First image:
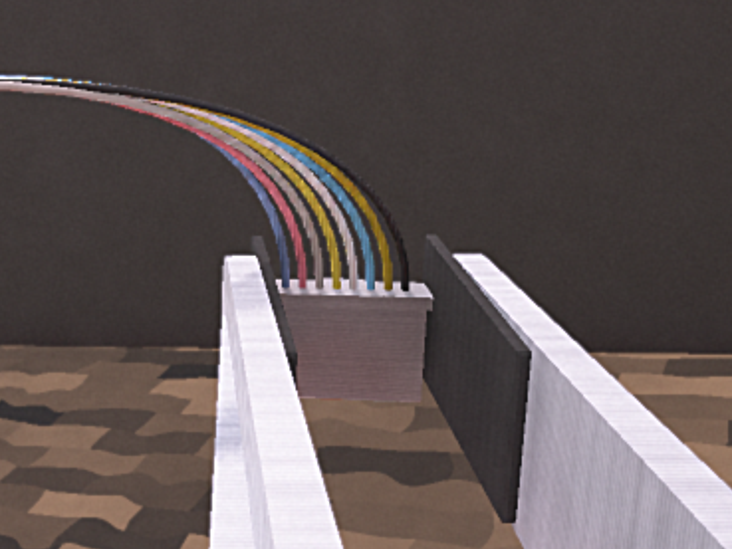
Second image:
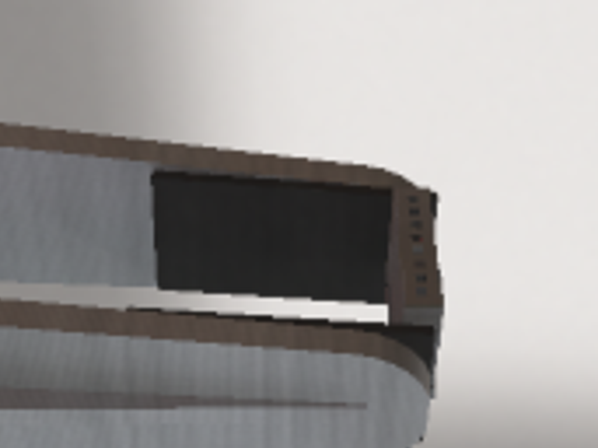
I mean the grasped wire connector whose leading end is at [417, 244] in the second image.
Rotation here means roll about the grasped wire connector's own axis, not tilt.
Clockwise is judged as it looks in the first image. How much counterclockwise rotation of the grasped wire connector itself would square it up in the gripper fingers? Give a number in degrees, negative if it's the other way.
5
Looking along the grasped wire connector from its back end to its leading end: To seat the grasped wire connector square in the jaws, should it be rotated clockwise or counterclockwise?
counterclockwise
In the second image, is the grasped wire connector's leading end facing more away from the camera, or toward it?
toward
